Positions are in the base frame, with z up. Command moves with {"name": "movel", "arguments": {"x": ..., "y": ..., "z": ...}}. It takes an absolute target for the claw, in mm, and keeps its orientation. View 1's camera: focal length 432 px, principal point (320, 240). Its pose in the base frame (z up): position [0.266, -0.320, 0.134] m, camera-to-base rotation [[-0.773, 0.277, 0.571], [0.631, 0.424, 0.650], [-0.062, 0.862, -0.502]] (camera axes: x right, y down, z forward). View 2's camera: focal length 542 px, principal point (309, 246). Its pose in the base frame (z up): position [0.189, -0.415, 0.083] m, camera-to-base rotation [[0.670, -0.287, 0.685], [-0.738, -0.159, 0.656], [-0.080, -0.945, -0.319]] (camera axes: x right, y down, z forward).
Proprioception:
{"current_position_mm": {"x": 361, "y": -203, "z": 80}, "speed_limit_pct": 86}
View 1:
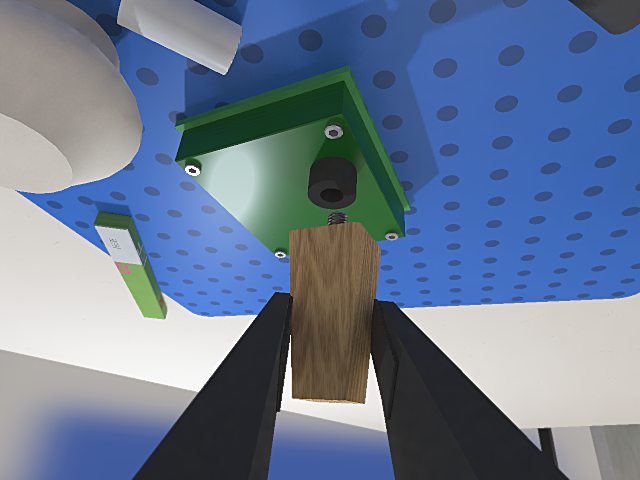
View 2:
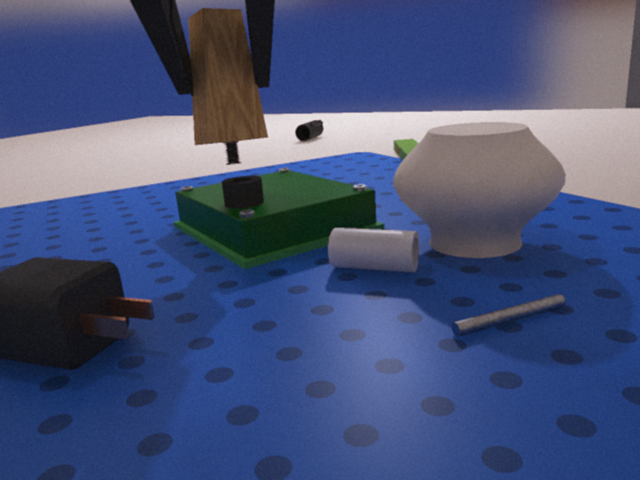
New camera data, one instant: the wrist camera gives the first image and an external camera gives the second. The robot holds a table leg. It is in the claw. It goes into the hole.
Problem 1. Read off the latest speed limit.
86%
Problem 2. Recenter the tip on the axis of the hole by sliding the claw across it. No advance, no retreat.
{"name": "movel", "arguments": {"x": 361, "y": -207, "z": 80}}
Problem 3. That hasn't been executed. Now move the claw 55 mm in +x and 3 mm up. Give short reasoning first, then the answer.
Now at {"x": 361, "y": -203, "z": 80}
Move by {"x": 55, "y": 0, "z": 3}
x: 361 + 55 = 416
y: -203 + 0 = -203
z: 80 + 3 = 83
=> {"name": "movel", "arguments": {"x": 416, "y": -203, "z": 83}}
